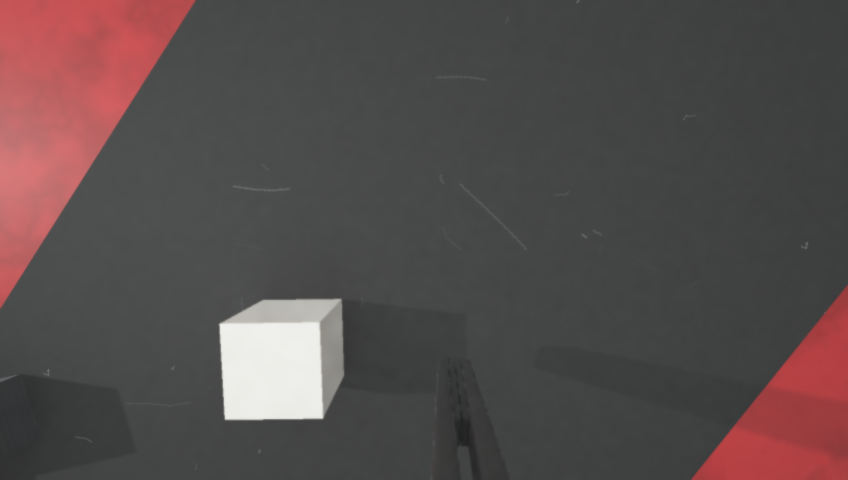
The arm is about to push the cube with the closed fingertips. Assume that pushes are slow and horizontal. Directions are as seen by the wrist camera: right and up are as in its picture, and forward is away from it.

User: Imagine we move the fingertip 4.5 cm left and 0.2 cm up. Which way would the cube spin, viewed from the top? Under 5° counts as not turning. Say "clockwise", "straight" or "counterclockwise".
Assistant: straight

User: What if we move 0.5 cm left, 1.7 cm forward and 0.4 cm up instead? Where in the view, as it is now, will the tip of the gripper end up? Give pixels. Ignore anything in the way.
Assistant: (435, 341)
